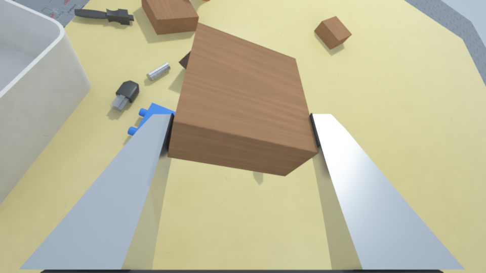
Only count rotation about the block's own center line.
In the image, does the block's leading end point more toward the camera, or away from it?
away

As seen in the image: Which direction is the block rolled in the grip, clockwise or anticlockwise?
clockwise

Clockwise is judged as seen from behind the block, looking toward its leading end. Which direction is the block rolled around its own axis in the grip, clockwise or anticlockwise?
clockwise

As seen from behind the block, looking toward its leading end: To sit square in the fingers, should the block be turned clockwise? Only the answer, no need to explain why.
no
